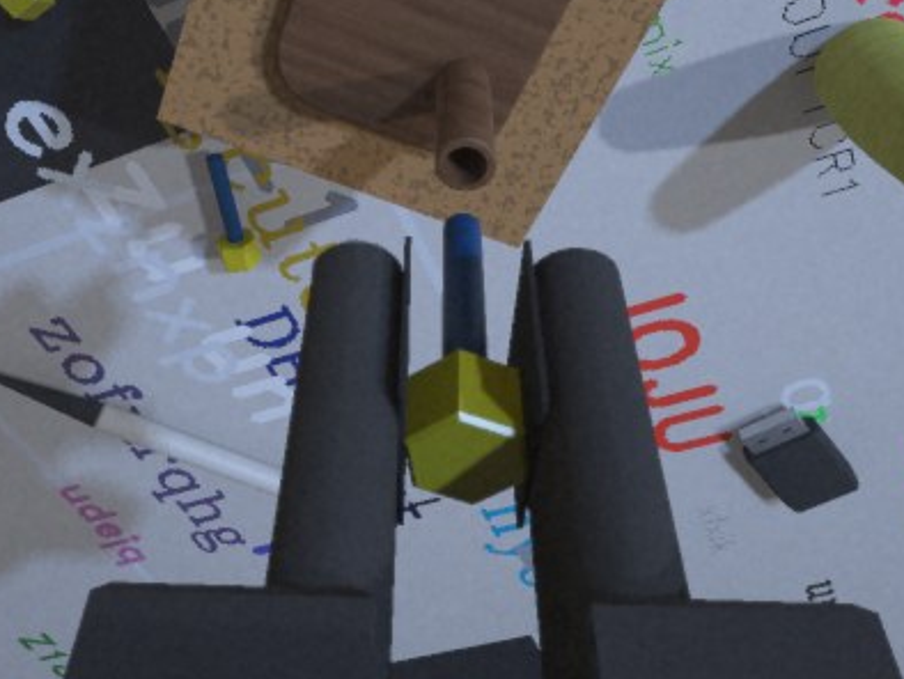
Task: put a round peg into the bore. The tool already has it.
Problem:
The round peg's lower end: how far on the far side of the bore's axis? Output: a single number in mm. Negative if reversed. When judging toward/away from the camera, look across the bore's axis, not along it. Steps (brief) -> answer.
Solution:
Tip at [462, 228], bore at [465, 166]
Gap along the axis ≈ 8.8 mm
Pushed straight in, it lands at [461, 192]
Its miss has a component of 25.8 px away from the camera
Scale that way ≈ 6.12 px/mm
Offset = 25.8 / 6.12 = 4.2 mm
Answer: 4.2

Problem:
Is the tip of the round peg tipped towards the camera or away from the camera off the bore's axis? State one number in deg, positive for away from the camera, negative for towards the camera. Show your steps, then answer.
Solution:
If it were straight, the round peg would be seen about 35° from end-on
It's seen about 35° from end-on
Its rear end leans 35 - 35 = 0°
Answer: 0

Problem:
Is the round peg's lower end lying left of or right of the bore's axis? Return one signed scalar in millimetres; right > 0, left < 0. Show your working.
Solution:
Tip at [462, 228], bore at [465, 166]
Gap along the axis ≈ 8.8 mm
Pushed straight in, it lands at [461, 192]
Its miss has a component of 4.7 px left
Scale that way ≈ 7.23 px/mm
Offset = 4.7 / 7.23 = 0.7 mm
Answer: -0.7

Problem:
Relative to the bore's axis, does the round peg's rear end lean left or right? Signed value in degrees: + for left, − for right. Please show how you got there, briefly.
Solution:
Tip at [462, 228]
30 mm back along its center line: [465, 401]
If it were straight, that would be at [465, 400]
The difference has a component of 0.1 px right
At about 9.93 px/mm, that's 0.1 / 9.93 = 0.0 mm
Its rear end leans asin(0.0 / 30) = 0° that way
Answer: 0
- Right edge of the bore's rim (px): [487, 165]
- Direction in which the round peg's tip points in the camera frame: [0.04, -0.52, 0.85]
